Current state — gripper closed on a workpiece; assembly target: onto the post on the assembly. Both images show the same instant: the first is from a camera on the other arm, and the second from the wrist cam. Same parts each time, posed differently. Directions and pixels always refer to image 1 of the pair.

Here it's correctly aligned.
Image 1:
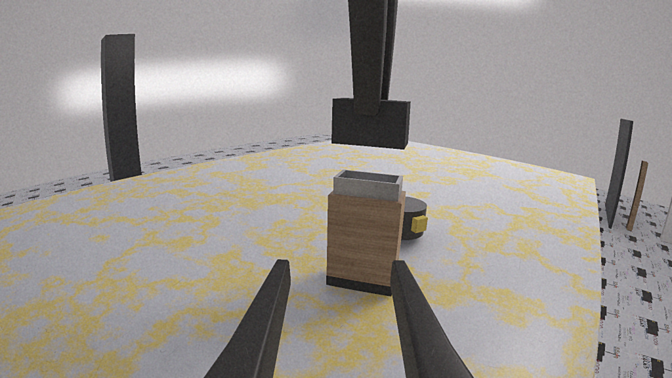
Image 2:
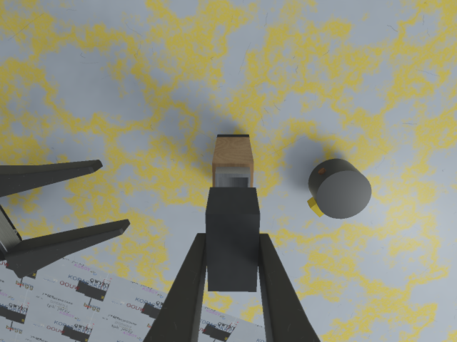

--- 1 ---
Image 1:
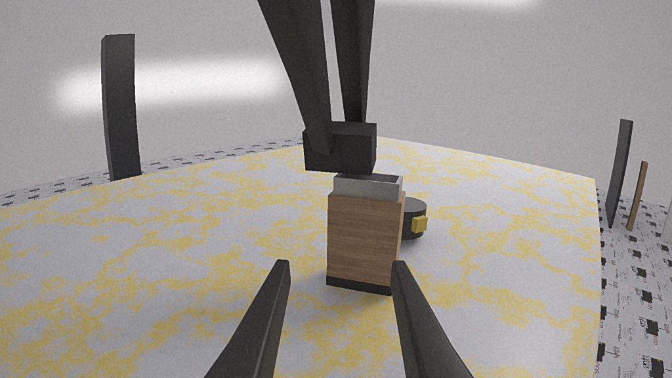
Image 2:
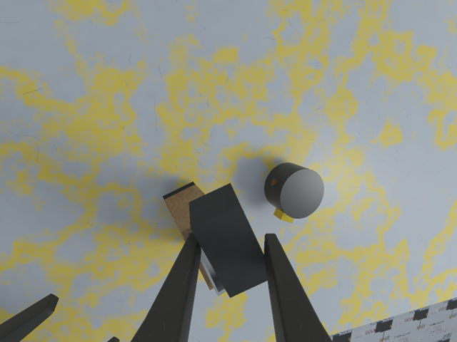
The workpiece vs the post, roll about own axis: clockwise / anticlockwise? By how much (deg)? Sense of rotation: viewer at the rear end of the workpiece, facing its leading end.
4° anticlockwise
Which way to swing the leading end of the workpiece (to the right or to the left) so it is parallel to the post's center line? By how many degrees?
3° left
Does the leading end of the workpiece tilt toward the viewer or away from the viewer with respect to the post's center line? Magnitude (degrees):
13° away
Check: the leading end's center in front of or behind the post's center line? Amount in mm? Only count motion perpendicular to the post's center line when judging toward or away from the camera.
18.5 mm behind
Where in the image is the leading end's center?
(341, 165)

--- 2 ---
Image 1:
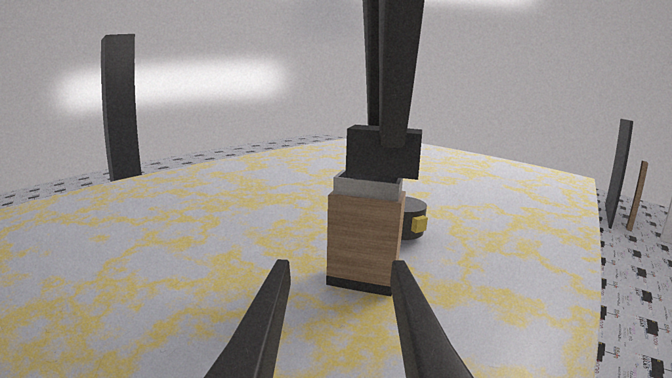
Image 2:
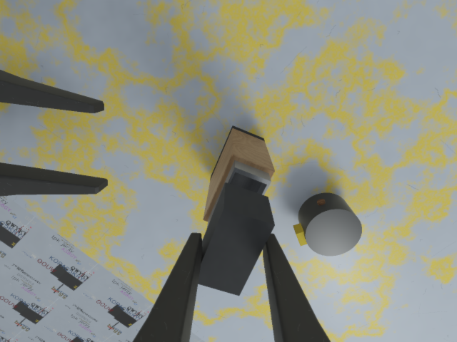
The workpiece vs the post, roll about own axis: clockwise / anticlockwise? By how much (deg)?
2° anticlockwise
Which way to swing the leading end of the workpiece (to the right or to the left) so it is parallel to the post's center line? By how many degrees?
0°
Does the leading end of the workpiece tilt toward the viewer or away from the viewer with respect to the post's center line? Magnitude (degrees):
0°
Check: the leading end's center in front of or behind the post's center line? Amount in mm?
1.3 mm in front
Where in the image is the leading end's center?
(383, 171)
